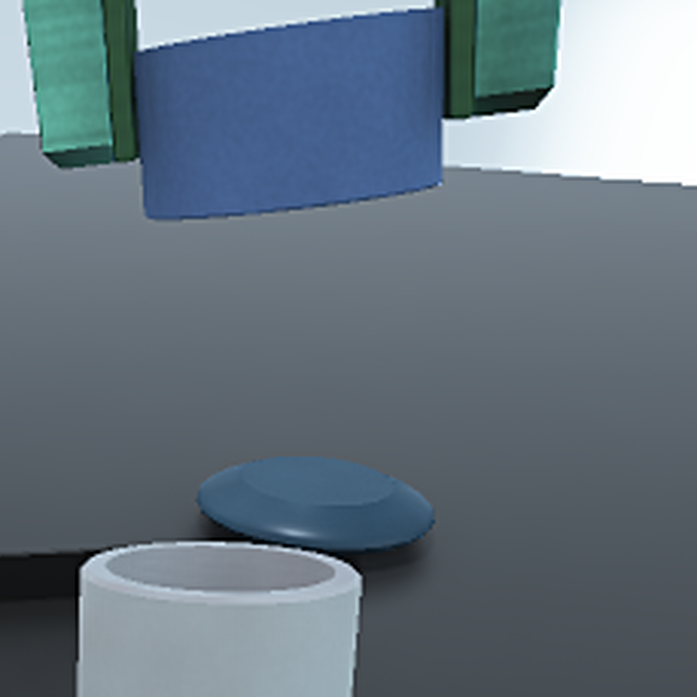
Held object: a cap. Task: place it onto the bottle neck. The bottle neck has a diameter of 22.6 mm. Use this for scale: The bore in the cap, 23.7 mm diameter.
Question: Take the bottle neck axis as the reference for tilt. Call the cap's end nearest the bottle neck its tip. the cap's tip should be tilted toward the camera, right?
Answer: yes
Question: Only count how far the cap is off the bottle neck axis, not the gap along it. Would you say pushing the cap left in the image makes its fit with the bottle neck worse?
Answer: No
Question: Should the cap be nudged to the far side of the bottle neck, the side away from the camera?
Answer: No
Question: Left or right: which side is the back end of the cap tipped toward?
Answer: Left
